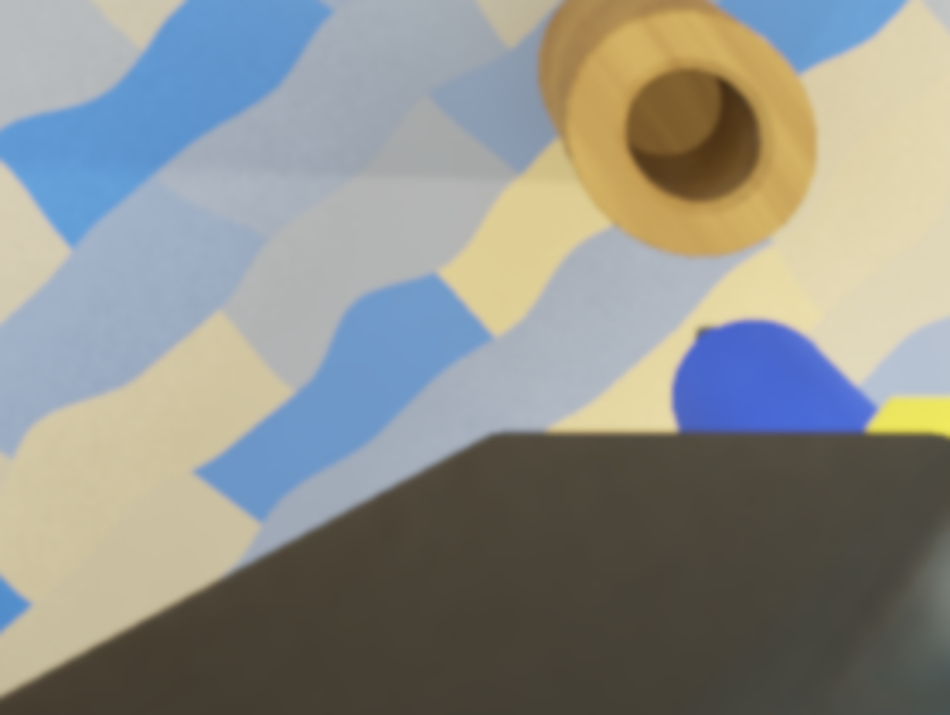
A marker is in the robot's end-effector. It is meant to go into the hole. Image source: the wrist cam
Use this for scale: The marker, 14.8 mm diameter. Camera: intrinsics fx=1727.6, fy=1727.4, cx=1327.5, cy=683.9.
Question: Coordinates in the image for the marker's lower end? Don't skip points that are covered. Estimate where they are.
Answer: x=703, y=331

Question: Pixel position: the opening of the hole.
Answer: x=696, y=138

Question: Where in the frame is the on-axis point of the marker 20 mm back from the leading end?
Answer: x=743, y=383

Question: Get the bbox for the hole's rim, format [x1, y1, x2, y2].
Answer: [626, 69, 763, 204]

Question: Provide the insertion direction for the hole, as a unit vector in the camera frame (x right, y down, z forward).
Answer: [-0.43, -0.42, 0.80]

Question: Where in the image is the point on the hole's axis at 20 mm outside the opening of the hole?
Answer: x=717, y=163

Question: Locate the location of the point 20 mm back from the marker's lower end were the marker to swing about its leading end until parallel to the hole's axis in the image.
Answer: x=734, y=387

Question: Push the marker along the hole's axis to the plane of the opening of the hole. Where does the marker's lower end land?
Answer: x=619, y=184

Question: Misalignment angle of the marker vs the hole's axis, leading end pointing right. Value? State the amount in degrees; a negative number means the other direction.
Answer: -2

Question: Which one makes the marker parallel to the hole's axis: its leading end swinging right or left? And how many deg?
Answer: 2 degrees right

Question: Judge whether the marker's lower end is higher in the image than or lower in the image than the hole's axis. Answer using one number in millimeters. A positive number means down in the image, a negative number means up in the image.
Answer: 5.4

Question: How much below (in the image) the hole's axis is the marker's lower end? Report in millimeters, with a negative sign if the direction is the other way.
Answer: 5.4

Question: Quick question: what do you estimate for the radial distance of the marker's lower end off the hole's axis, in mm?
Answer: 12.4
